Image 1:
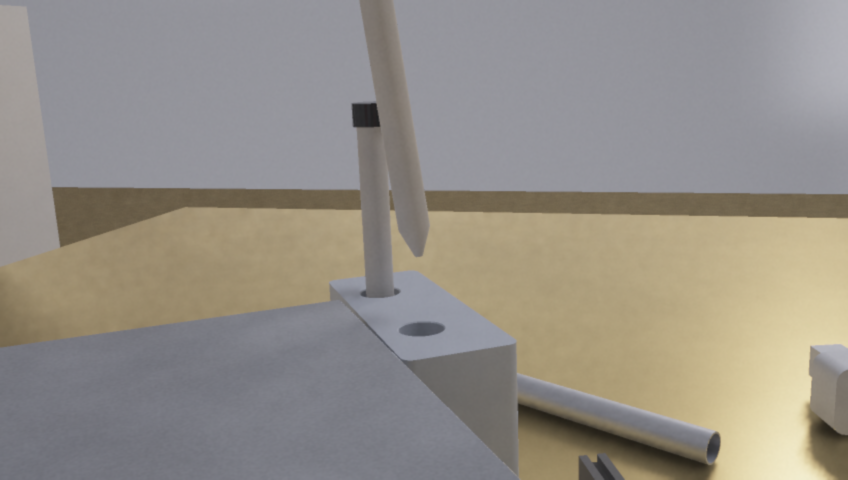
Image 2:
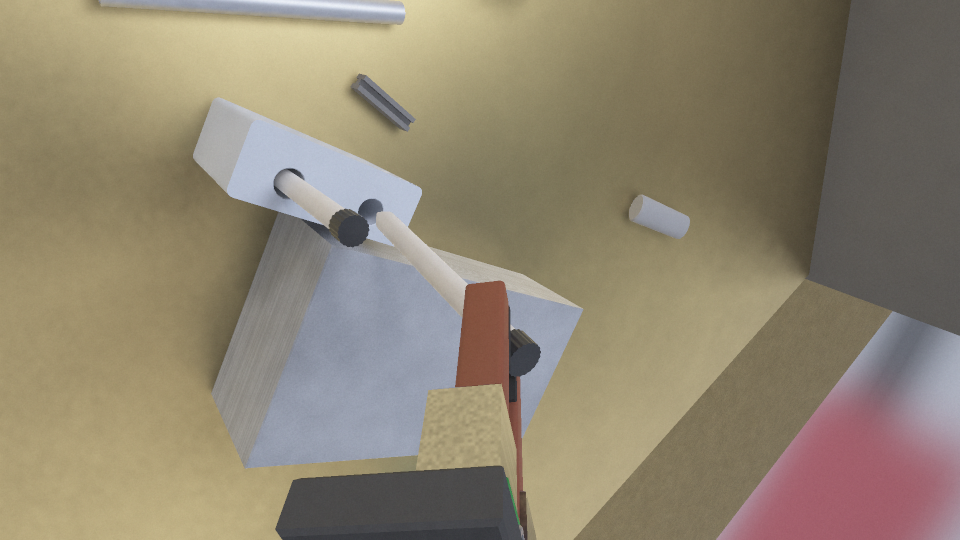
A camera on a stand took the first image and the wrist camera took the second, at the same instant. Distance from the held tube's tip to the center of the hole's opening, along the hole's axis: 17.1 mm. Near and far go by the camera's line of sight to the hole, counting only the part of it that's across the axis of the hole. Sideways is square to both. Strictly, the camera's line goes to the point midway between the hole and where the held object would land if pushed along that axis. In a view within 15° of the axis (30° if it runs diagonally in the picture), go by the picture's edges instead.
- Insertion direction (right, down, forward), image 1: [0.04, 0.97, 0.22]
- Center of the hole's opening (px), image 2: [371, 212]
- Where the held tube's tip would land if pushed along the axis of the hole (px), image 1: [421, 319]
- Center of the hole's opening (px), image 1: [421, 328]
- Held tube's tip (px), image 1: [418, 256]
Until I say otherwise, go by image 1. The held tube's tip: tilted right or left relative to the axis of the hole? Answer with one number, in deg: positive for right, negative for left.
7
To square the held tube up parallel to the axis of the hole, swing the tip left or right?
Left
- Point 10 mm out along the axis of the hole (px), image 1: [419, 290]
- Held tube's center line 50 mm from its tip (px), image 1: [386, 59]
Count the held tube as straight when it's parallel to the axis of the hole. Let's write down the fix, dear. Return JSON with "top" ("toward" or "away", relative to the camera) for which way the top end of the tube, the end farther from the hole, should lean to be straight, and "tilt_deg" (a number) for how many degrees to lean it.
{"top": "toward", "tilt_deg": 2}
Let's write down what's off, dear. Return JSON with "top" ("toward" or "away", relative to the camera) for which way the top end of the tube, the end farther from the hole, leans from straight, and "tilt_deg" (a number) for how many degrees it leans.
{"top": "away", "tilt_deg": 2}
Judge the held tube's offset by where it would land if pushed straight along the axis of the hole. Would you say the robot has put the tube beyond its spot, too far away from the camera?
Yes
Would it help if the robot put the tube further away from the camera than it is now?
No
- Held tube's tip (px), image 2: [378, 214]
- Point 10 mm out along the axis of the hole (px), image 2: [382, 219]
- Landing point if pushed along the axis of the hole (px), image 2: [359, 202]
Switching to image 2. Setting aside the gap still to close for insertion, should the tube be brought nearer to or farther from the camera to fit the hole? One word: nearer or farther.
farther
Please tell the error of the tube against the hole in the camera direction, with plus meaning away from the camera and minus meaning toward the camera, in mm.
-7.3 mm
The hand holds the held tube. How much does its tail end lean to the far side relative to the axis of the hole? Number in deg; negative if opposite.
-3
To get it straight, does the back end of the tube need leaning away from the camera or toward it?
Away from the camera
